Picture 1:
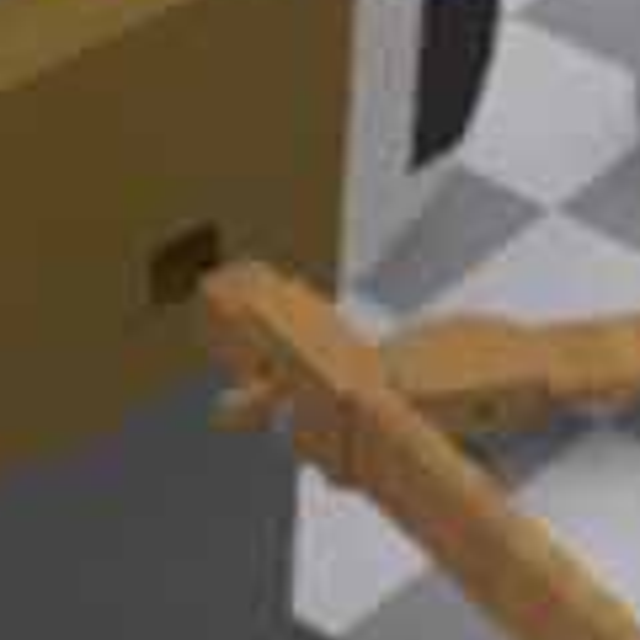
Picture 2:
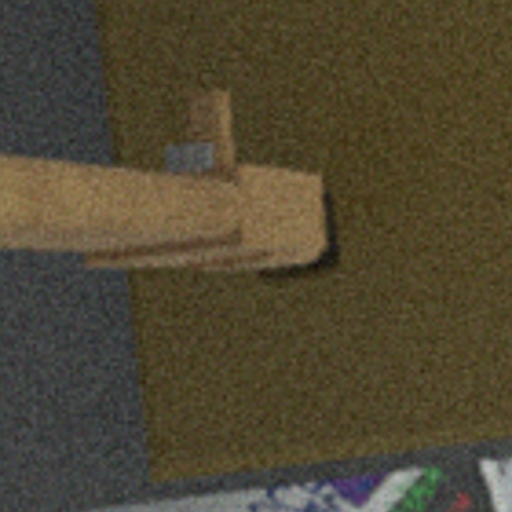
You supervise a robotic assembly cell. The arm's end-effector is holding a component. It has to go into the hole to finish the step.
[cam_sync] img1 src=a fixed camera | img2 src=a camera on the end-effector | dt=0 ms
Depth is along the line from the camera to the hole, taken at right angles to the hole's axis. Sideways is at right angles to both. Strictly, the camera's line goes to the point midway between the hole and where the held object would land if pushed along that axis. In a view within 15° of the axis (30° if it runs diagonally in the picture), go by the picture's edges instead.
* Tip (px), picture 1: [224, 294]
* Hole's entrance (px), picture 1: [184, 268]
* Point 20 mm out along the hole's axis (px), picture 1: [384, 422]
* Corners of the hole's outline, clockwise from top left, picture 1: [150, 252], [221, 216], [218, 284], [149, 320]
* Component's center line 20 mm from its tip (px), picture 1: [394, 458]
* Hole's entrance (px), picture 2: [289, 231]
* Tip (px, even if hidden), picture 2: [282, 221]
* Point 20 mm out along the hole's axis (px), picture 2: [144, 279]
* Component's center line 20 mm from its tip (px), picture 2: [136, 213]
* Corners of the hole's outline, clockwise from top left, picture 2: [238, 191], [329, 180], [340, 272], [249, 283]
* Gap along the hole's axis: 5.3 mm
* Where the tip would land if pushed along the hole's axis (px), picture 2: [313, 212]
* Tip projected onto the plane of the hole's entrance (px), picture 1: [173, 255]
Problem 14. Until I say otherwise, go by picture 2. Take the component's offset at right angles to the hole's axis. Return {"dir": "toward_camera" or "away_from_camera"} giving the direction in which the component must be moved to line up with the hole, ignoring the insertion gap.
{"dir": "away_from_camera"}
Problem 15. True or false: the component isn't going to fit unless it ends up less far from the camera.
False
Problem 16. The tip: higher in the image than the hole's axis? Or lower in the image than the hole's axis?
Higher
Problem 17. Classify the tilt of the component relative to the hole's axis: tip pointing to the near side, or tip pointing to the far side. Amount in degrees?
4° to the far side
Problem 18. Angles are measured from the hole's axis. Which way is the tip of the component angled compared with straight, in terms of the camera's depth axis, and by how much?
Away from the camera, 4°
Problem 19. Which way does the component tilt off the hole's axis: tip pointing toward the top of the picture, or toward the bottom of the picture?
Down
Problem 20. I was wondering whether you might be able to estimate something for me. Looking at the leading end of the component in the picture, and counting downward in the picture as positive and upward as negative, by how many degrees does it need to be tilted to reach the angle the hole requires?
-7°
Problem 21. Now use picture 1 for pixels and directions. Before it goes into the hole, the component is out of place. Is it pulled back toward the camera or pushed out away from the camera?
Pulled back
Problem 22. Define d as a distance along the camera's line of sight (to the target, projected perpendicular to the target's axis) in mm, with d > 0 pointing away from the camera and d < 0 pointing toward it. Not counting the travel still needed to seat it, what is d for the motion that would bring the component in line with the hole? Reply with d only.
2.0
